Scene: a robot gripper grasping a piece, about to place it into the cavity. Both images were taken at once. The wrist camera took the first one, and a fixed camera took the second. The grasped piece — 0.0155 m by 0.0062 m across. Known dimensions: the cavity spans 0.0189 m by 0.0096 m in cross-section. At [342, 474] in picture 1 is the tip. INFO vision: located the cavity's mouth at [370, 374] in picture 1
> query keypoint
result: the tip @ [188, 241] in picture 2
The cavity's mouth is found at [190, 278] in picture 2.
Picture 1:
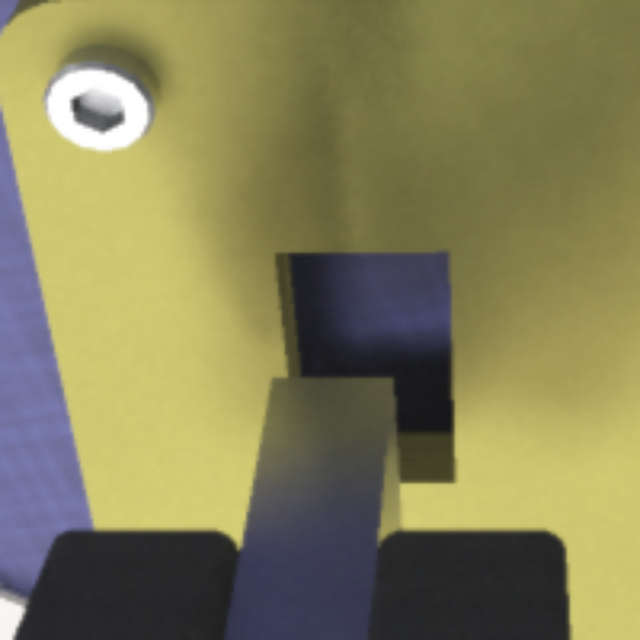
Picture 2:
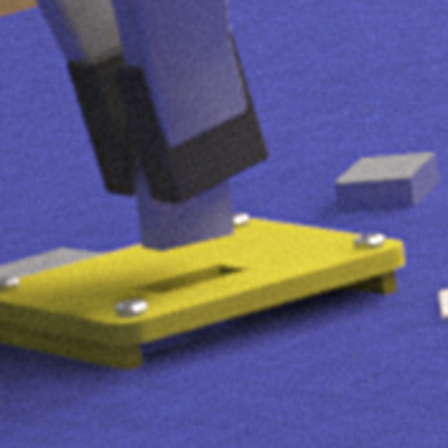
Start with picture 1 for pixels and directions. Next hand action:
It's lined up and straight, so slide it straight in.
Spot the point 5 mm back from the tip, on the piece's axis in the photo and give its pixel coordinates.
[331, 560]
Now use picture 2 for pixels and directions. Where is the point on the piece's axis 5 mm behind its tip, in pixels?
[185, 213]
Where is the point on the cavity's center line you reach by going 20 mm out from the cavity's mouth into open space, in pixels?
[174, 166]
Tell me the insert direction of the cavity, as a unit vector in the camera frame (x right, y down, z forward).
[0.14, 0.99, 0.09]
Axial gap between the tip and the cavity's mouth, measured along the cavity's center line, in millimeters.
7 mm
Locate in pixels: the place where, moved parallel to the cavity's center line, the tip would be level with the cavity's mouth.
[193, 279]
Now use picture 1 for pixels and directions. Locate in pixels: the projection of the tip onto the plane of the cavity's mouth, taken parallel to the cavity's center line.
[353, 376]
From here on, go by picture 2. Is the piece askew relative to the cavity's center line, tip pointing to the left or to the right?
left
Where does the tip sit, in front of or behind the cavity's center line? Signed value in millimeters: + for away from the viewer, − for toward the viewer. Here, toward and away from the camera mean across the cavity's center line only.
-1
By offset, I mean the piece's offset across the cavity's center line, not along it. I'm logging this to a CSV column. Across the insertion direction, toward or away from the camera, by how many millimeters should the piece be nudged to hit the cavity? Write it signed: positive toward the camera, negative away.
-1
